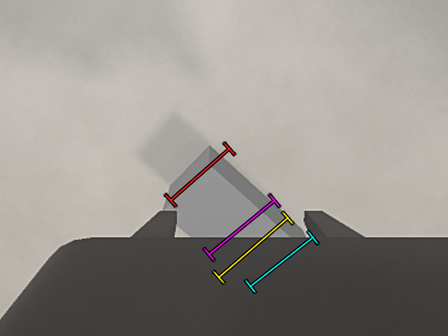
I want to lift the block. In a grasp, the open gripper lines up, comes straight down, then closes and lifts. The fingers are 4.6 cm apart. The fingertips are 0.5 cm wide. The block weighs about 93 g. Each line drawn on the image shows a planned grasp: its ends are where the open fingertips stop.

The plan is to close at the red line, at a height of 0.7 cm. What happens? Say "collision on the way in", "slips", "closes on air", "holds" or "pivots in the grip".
holds
